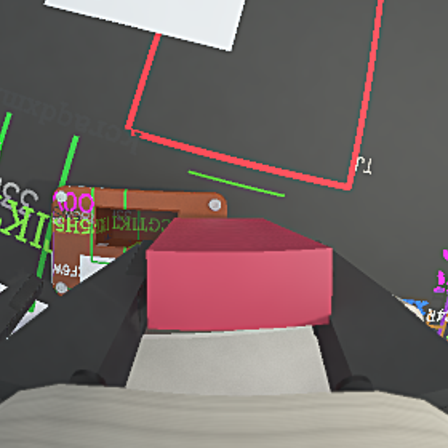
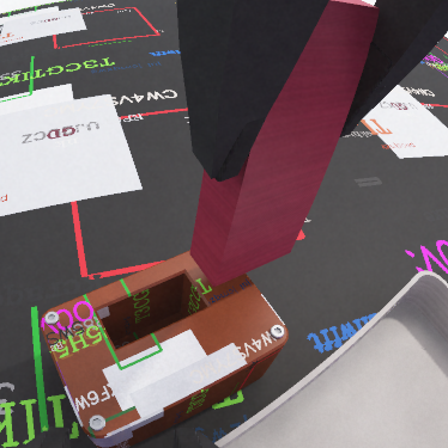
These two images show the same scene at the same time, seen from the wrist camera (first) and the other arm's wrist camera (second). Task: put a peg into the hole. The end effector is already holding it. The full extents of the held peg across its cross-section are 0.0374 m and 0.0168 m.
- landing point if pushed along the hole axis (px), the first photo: (219, 234)
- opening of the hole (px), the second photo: (152, 307)
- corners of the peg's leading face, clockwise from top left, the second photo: (189, 254), (265, 224), (290, 252), (213, 287)
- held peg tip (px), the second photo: (242, 253)
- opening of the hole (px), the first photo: (135, 229)
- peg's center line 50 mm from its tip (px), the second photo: (275, 144)
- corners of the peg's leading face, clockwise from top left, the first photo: (174, 217), (262, 218), (262, 256), (174, 256)
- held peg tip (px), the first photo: (218, 237)
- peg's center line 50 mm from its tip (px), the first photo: (226, 256)
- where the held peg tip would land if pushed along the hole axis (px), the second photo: (236, 272)
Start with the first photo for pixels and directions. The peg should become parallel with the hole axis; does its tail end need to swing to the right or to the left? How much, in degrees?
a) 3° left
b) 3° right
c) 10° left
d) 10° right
a
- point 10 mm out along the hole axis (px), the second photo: (152, 293)
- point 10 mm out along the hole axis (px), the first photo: (130, 231)
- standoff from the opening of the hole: 12 mm
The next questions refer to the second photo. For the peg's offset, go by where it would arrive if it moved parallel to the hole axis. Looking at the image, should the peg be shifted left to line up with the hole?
Yes
